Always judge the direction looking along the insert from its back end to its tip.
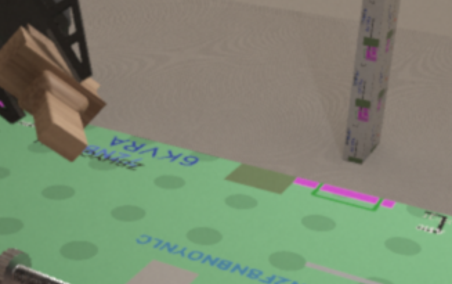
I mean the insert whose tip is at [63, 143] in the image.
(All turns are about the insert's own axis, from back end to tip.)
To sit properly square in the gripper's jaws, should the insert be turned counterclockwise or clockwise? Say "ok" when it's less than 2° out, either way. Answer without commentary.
Counterclockwise
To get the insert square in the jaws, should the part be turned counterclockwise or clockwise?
Counterclockwise
